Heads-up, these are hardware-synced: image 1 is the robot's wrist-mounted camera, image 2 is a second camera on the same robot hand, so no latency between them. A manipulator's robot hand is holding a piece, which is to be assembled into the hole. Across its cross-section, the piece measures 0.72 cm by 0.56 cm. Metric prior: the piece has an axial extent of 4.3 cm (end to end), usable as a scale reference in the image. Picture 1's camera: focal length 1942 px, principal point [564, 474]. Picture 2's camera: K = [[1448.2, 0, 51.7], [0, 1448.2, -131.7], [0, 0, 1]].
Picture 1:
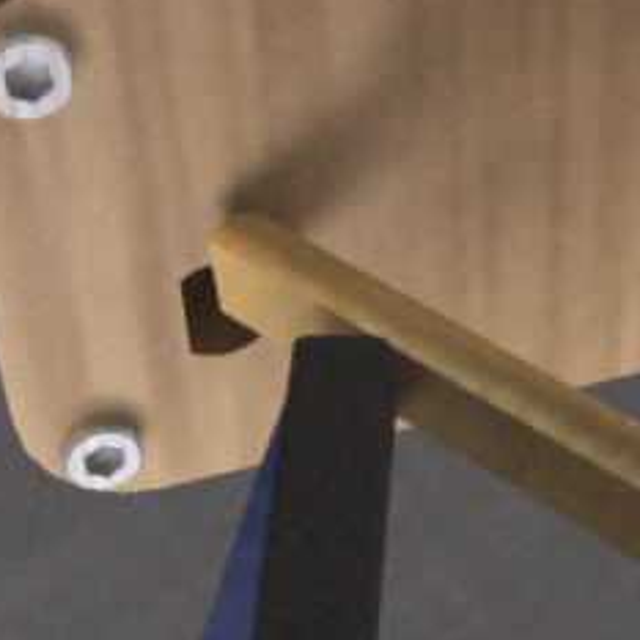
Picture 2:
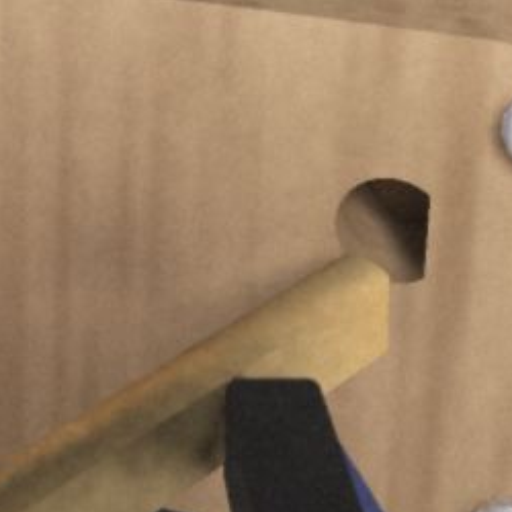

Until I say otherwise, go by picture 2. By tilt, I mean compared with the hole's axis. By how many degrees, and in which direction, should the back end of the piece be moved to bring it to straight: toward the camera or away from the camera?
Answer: 11°, toward the camera
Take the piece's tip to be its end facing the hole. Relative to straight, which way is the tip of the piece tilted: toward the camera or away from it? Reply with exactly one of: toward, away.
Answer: toward
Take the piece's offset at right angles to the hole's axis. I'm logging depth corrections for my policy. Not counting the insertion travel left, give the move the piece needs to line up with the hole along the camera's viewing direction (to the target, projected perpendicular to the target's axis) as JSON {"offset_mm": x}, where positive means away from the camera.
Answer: {"offset_mm": -5}
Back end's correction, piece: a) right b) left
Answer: a
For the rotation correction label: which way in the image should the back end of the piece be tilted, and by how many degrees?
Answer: Right, 24°
